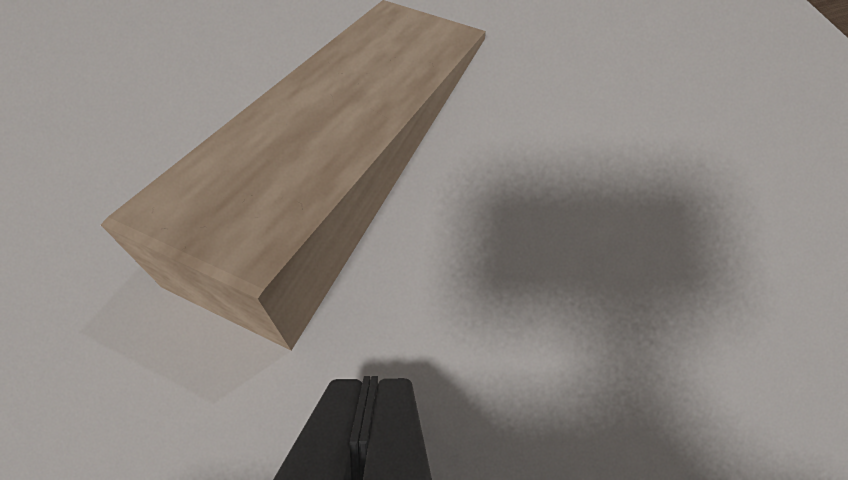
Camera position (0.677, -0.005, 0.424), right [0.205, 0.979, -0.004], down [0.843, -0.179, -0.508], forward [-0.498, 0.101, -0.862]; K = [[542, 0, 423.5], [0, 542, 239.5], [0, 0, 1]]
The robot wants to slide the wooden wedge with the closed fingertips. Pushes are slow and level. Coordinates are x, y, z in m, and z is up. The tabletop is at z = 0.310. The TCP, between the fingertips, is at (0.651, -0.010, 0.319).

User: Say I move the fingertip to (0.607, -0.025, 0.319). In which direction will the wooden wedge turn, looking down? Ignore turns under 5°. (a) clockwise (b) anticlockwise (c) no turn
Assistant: a

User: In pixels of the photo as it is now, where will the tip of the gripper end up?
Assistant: (274, 235)

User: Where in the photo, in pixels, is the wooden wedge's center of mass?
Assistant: (311, 162)

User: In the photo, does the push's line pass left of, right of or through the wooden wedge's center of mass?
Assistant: Left of it
